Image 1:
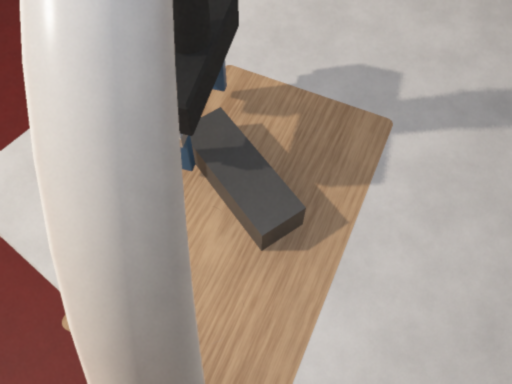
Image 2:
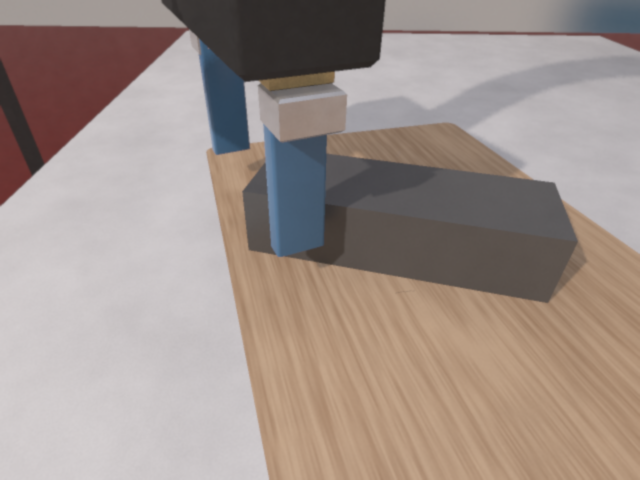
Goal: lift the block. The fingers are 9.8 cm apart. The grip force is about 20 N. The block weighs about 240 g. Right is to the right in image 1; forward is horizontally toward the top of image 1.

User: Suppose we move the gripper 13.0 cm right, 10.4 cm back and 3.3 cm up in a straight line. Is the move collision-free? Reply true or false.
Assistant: false
